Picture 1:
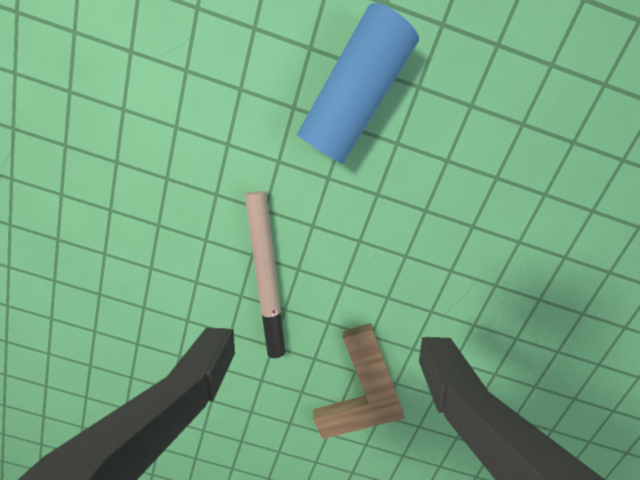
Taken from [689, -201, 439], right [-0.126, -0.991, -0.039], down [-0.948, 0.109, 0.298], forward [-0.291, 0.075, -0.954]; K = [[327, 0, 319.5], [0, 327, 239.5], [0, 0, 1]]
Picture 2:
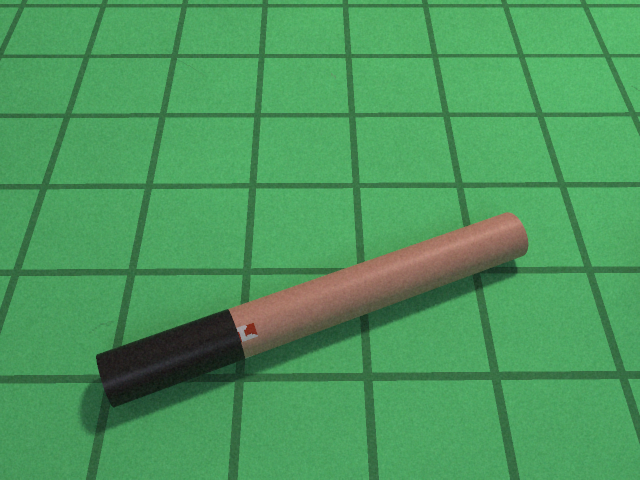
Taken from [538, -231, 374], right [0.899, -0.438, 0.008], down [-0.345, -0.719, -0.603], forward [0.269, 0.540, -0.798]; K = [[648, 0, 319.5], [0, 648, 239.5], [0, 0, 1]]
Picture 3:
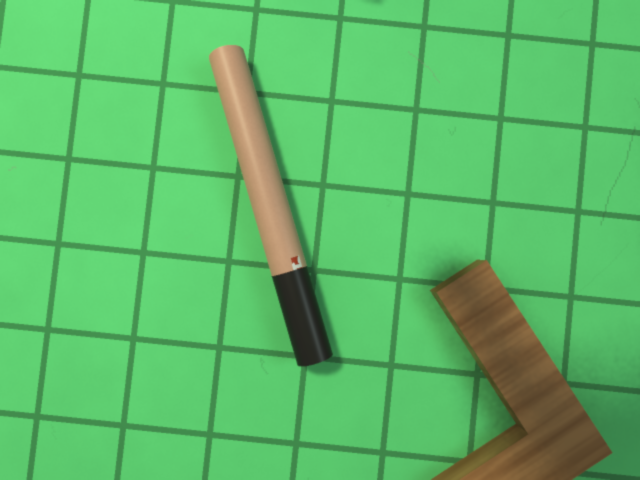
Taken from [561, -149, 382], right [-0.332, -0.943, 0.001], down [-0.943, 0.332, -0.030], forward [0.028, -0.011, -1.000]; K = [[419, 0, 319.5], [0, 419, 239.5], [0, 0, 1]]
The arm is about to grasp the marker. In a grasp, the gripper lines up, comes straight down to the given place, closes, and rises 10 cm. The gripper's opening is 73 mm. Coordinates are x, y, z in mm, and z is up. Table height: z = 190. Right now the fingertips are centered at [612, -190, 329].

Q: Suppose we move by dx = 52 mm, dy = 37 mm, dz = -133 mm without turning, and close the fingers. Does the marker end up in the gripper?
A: No.

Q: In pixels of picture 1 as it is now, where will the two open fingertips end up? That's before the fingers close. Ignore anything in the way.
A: [223, 180] and [321, 182]

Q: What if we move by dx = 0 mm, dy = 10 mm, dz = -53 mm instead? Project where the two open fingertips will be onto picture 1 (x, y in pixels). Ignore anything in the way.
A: [244, 285] and [376, 290]

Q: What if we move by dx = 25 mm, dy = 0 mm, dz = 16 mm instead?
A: [205, 304] and [429, 313]

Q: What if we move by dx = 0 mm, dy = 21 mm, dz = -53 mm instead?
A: [225, 288] and [357, 293]

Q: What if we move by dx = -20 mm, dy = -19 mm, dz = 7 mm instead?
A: [286, 389] and [475, 398]

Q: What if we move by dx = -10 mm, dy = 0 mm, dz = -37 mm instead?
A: [259, 314] and [402, 320]

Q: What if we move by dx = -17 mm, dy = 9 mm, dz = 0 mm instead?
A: [222, 377] and [399, 386]

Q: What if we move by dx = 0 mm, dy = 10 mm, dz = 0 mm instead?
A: [211, 343] and [395, 351]

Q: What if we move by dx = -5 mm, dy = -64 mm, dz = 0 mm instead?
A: [397, 338] and [590, 347]
